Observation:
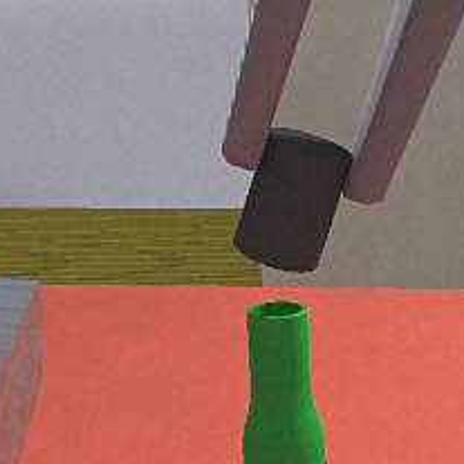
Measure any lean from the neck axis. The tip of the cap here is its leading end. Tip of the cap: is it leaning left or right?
Left.
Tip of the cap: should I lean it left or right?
Right.
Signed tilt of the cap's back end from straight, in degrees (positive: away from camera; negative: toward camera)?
-4.8°
